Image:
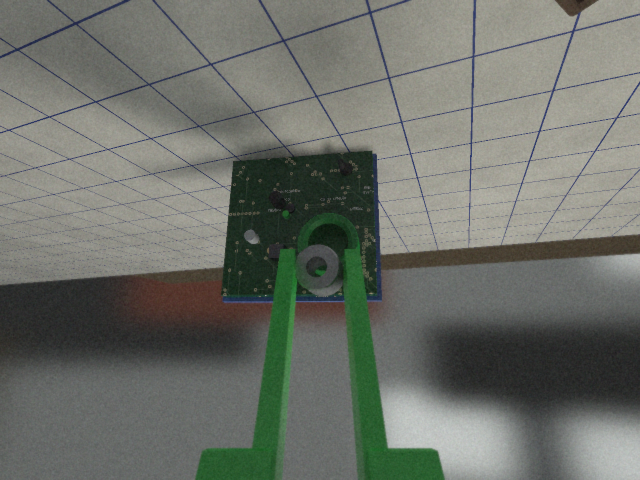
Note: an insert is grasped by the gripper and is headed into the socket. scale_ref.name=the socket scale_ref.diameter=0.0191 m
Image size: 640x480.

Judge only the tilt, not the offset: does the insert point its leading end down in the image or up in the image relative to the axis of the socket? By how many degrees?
0°
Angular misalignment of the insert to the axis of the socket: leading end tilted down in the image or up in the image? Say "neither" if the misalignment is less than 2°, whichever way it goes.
neither
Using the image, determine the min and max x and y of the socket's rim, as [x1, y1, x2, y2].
[307, 222, 347, 261]
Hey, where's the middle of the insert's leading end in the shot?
[323, 274]
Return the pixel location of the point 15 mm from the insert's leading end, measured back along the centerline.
[316, 267]
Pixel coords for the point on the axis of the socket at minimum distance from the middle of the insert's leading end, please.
[325, 238]
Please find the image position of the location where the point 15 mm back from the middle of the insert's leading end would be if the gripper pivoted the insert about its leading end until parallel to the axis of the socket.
[317, 267]
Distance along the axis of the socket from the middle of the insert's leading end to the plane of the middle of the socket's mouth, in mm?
4.7 mm
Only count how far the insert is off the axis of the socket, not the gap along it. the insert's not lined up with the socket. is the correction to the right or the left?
to the right
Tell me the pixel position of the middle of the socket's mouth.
[327, 241]
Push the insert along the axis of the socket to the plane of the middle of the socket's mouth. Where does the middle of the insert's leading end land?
[325, 276]
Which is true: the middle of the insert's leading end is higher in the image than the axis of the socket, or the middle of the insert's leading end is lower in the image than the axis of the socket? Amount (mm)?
Lower, 16.5 mm
